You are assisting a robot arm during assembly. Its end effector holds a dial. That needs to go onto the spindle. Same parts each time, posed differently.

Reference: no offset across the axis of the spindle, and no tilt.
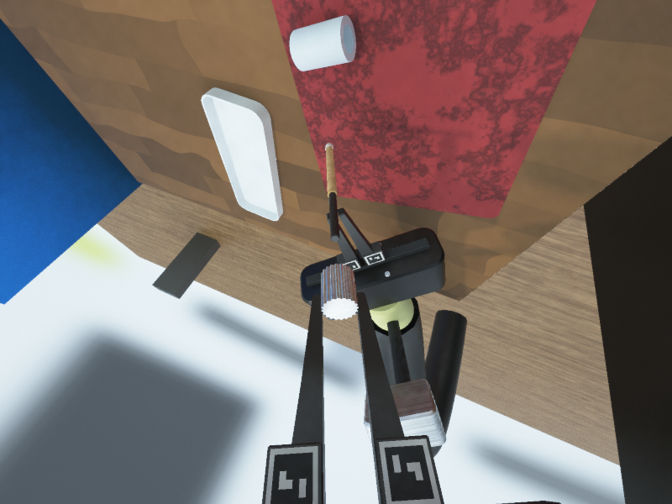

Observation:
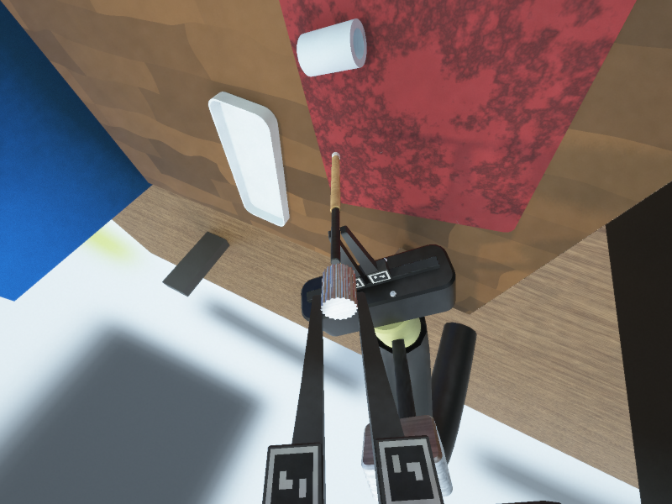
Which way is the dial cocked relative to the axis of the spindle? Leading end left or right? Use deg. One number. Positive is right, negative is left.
0.1
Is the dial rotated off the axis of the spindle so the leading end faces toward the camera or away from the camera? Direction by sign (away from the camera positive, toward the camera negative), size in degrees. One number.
0.4
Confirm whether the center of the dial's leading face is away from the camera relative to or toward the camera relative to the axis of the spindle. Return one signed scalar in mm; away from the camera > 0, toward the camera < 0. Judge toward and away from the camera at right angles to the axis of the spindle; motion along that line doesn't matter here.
-1
